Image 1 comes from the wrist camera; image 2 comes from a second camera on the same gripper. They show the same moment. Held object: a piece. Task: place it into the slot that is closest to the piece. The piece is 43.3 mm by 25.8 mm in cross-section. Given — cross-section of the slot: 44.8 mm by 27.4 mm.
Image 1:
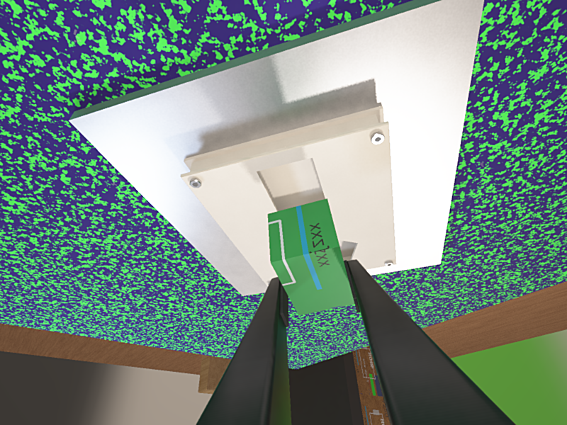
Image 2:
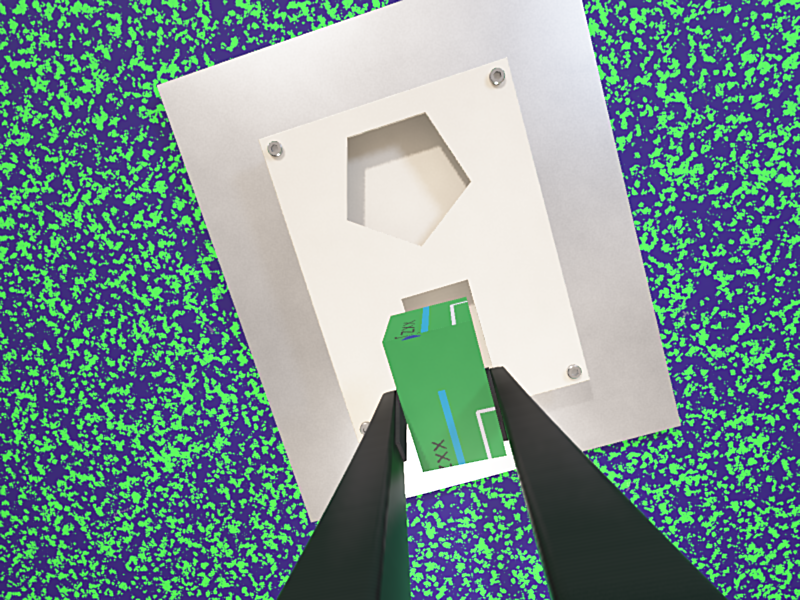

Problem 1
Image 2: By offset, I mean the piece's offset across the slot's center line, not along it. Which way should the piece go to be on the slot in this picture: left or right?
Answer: right
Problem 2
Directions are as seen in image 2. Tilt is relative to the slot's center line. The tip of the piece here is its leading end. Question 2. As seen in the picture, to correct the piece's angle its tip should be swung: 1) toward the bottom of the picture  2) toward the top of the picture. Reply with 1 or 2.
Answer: 1
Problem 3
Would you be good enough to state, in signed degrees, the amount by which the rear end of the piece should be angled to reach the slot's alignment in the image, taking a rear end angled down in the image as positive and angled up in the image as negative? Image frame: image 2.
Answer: -7°
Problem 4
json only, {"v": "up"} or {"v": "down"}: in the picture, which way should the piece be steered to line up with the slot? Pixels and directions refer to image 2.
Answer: {"v": "up"}
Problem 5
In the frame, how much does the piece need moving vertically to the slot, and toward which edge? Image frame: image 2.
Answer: 1 mm, toward the top edge
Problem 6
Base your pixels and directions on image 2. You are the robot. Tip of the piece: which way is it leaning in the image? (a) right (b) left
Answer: a
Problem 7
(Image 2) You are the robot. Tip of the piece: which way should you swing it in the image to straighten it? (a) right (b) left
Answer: b
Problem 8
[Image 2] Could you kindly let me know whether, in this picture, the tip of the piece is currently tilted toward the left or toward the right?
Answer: The tip is tilted toward the right.
